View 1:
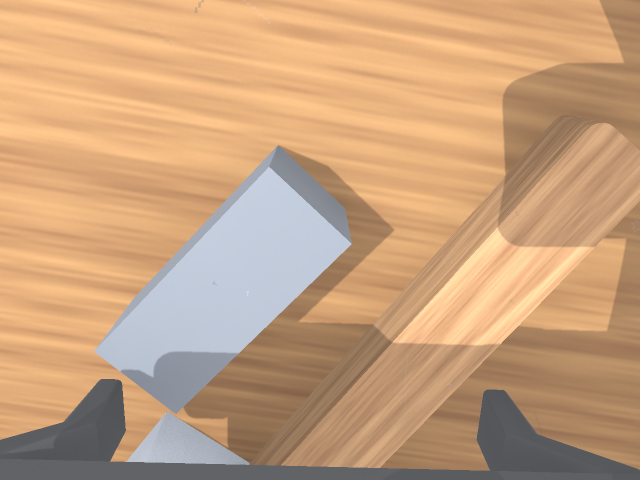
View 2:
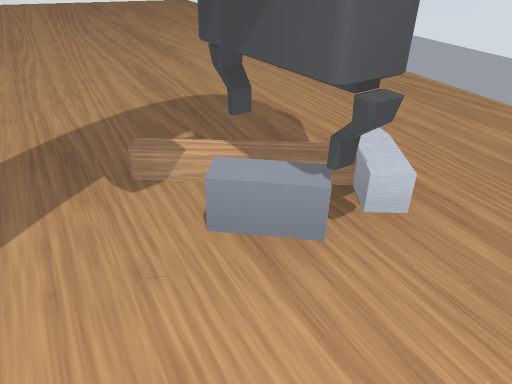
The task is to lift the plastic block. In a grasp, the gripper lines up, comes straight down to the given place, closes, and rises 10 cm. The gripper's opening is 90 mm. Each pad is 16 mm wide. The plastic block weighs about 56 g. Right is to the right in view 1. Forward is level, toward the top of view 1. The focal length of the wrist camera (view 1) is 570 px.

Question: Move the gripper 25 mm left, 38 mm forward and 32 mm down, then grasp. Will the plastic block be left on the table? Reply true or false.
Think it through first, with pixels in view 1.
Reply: Open fingertips: [55, 225] and [372, 235]
Their height above the table: 10 mm
Way in: clear.
The fingers overlap it by 24 mm from their tips.
Width at the pads: 42 mm
Once gripped, the pads press on it head-on.
Weight: about 56 g
Center of mass: [228, 274], 14 mm horizontally from the middle of where it's gripped
The pads can hold that.
Answer: false

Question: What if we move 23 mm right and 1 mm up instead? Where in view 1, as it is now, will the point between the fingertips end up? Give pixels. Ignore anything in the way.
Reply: [396, 414]

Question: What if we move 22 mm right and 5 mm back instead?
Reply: [389, 427]

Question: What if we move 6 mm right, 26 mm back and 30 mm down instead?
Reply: [326, 427]

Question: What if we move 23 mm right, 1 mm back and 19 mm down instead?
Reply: [385, 373]
